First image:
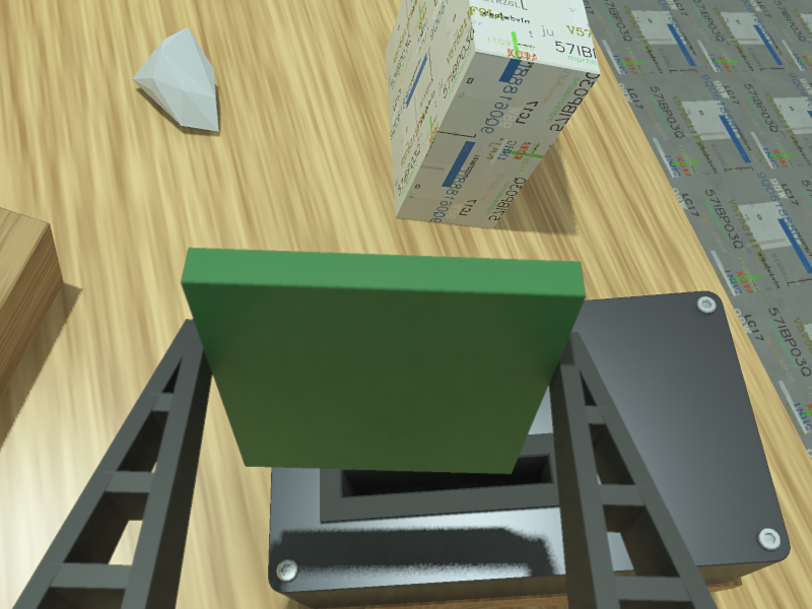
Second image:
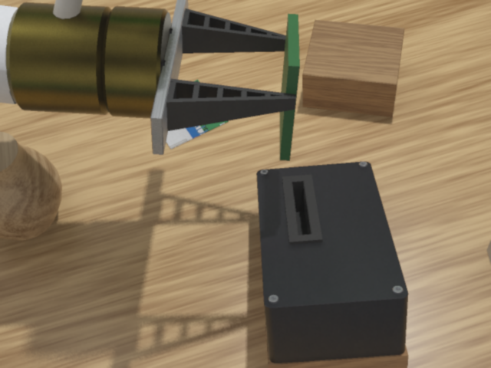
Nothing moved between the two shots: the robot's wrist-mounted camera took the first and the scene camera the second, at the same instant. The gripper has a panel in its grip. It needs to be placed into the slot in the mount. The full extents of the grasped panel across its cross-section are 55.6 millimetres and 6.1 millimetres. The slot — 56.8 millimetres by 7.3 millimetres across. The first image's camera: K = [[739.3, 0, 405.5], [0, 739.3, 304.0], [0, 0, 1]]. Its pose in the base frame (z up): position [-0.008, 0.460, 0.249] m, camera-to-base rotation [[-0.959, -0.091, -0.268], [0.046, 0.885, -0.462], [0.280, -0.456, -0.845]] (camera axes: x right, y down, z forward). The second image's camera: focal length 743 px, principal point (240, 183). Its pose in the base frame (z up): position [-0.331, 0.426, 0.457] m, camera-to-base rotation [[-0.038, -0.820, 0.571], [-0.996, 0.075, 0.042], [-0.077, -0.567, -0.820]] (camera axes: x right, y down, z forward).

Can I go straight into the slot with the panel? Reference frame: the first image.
Not yet. Tilt the panel's tail end 7° to the left and 7° toward the bottom of the picture, pivoting on its leading end. Twist it 3° anticlockwise, as seen from its tail end. Move the panel 1.29 cm to the right and 0.77 cm toward the top of the picture. Then slide it straight in.
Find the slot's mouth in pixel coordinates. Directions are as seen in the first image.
(445, 475)
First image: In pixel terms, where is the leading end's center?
(379, 456)
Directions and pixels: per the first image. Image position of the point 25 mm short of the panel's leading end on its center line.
(381, 402)
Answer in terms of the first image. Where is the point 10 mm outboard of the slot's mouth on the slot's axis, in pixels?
(444, 466)
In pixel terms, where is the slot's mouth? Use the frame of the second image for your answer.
(301, 206)
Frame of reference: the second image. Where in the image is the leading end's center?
(284, 131)
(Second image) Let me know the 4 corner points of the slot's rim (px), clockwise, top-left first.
(292, 181), (303, 180), (311, 233), (298, 234)
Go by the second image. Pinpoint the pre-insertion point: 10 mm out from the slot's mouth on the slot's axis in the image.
(300, 193)
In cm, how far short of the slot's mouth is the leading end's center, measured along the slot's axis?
4.76 cm
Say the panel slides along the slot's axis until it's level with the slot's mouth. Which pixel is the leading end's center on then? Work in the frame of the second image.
(288, 194)
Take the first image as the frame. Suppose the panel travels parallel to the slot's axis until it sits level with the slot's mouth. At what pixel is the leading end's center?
(398, 505)
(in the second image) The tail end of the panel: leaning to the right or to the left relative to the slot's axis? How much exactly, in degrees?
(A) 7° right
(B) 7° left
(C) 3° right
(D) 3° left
A
